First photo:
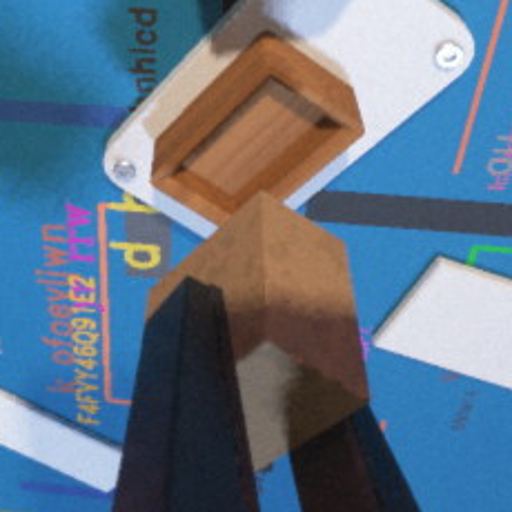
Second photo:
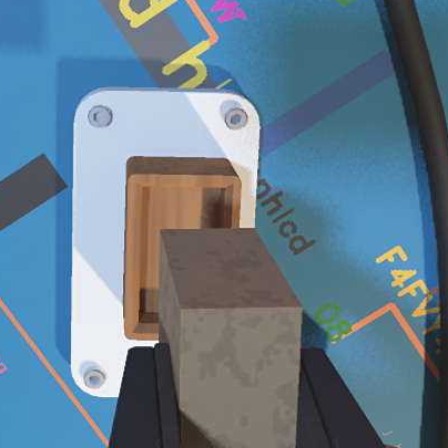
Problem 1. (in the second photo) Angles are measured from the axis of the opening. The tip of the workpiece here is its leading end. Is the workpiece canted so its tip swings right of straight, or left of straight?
Left
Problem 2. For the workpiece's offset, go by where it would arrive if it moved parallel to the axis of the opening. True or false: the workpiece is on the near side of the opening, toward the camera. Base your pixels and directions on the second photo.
True
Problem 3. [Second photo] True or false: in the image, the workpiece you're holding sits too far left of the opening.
False
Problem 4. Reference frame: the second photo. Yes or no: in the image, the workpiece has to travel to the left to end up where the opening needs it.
Yes
